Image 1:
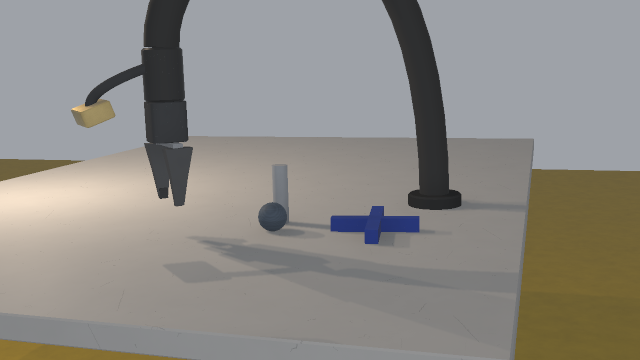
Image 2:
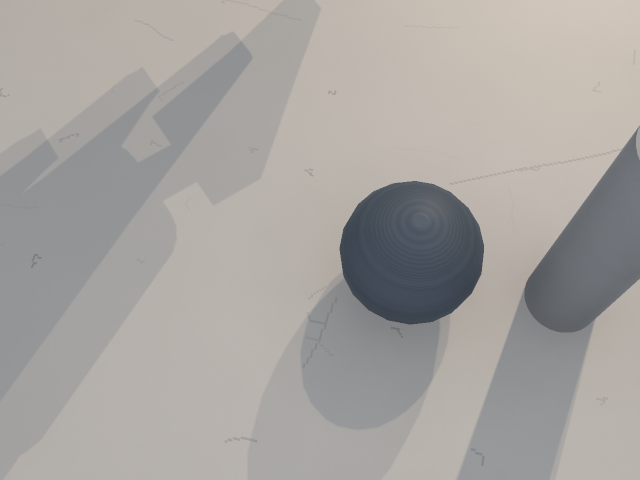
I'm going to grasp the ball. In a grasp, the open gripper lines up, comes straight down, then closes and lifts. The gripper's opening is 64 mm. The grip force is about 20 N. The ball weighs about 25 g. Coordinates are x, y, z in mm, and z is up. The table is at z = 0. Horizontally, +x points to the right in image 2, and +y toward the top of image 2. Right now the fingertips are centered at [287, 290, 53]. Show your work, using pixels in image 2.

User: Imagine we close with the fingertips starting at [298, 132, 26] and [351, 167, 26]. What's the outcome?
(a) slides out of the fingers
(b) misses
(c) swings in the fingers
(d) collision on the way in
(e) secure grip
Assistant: Open fingertips: [325, 302] and [498, 192]
Their height above the table: 26 mm
Way in: clear.
The fingers overlap it by 17 mm from their tips.
Width at the pads: 41 mm
Once gripped, the pads press on it about 10° from head-on.
Weight: about 25 g
Center of mass: [411, 252], 0 mm horizontally from the middle of where it's gripped
The pads can hold that.
Answer: e
